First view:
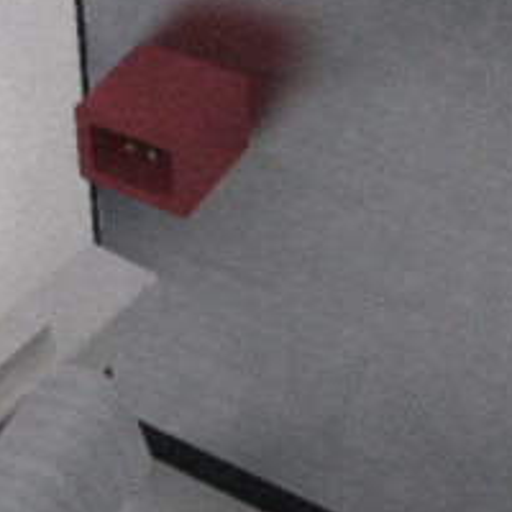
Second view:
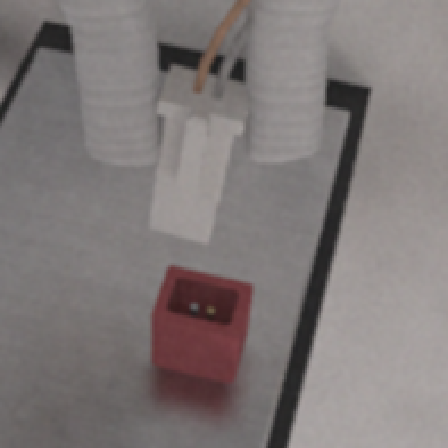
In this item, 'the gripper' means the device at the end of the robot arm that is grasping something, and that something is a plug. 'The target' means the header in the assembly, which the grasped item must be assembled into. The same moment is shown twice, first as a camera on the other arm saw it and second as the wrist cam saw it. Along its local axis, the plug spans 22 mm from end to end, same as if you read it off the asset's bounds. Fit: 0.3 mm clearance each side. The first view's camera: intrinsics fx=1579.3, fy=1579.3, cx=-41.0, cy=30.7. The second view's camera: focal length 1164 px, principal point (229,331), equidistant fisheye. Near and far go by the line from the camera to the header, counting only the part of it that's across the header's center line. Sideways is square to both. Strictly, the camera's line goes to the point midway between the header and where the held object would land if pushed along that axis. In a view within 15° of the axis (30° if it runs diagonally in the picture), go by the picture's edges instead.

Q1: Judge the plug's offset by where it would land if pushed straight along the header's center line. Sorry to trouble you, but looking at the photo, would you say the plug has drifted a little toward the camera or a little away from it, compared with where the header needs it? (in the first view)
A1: away
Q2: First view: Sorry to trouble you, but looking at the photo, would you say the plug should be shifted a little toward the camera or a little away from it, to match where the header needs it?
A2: toward
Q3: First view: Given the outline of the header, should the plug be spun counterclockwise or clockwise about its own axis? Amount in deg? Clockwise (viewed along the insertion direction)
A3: clockwise, 1.2°
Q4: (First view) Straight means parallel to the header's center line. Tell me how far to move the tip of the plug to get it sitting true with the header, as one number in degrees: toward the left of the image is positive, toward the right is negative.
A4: 5.9°
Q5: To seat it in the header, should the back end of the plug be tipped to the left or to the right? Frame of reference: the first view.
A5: right
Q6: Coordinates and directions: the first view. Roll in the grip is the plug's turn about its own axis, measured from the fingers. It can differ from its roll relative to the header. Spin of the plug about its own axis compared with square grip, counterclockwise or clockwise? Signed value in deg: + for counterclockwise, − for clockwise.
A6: -14.6
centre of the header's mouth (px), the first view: (131,161)
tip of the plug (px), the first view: (126,278)
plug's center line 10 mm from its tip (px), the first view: (43,351)
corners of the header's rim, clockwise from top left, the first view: (89,121), (171,152), (173,201), (92,170)
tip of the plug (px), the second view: (182,222)
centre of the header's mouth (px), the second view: (203,300)
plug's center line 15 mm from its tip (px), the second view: (198,136)
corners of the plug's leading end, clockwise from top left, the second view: (157,198), (216,214), (207,246), (147,229)
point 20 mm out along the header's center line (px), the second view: (211,185)
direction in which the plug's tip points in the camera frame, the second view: [-0.15, 0.50, 0.85]
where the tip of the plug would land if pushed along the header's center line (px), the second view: (180,262)
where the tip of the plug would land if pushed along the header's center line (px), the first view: (175,221)
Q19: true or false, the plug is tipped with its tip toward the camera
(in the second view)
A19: false
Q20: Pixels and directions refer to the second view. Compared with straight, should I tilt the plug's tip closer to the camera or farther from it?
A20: Closer to the camera.
